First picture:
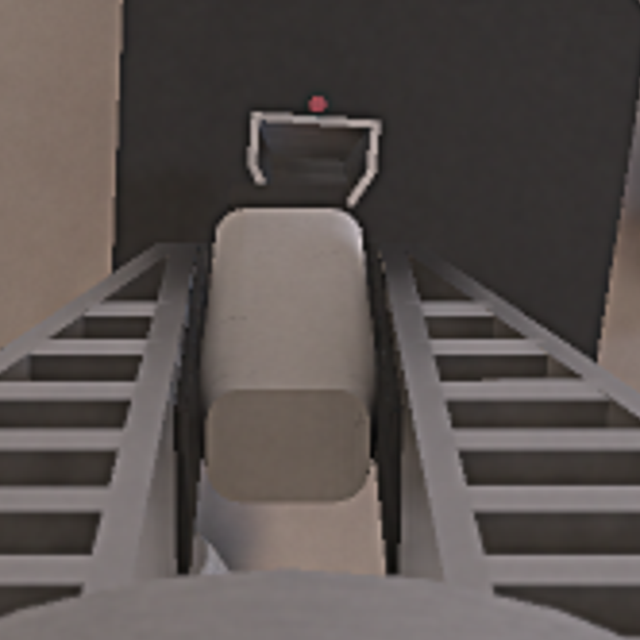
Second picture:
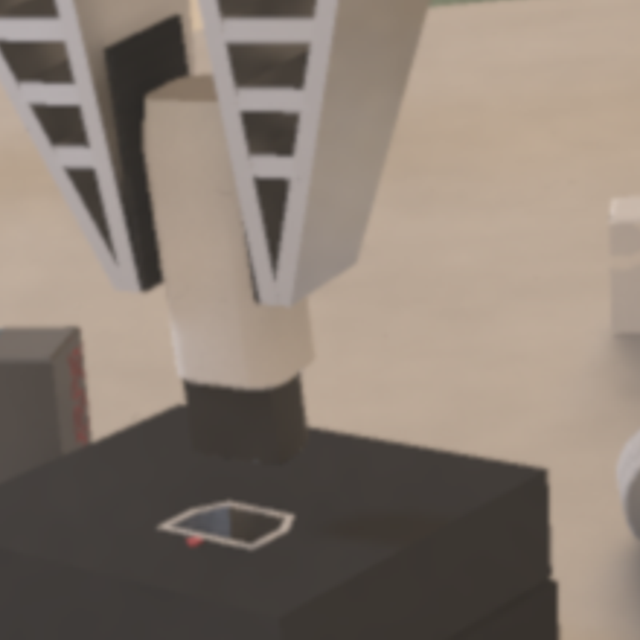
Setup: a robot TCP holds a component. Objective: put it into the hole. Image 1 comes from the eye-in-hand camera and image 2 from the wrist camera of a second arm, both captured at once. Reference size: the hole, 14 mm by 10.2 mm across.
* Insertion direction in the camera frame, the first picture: [0.00, -0.31, 0.95]

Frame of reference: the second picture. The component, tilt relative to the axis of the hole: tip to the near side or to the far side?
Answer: Far side

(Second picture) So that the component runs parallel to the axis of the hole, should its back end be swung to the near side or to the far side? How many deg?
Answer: Far side, 4.0°
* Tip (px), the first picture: [288, 220]
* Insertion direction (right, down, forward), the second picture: [0.12, 0.94, 0.30]
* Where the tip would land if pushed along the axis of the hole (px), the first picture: [289, 180]
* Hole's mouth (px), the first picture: [312, 160]
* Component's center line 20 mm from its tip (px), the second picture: [237, 304]
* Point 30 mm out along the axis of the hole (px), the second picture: [215, 308]
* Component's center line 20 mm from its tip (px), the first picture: [288, 295]

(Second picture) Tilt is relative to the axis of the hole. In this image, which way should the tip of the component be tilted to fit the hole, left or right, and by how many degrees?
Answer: Left, 3.4 degrees

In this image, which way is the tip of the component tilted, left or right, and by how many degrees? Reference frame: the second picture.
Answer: Right, 3.4 degrees
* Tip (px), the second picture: [257, 445]

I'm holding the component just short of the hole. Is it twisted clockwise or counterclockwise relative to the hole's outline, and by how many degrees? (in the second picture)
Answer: Counterclockwise, 4.1 degrees.
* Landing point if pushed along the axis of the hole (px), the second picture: [262, 519]
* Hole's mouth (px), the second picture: [232, 523]
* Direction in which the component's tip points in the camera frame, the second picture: [0.19, 0.91, 0.36]
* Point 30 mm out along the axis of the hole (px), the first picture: [314, 285]

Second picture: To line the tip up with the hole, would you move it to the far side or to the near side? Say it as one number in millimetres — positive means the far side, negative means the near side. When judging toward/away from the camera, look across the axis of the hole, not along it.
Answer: -0.6

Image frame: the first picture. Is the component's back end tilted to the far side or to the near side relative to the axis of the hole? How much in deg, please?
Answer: Near side, 5.2°

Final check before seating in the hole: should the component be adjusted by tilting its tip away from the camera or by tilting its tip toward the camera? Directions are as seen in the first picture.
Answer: It should be adjusted by tilting its tip 5.2° toward the camera.

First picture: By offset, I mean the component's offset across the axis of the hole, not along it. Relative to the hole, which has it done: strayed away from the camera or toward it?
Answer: away

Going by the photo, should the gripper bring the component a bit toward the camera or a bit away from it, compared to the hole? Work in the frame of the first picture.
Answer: A bit toward the camera, 2.8 mm.
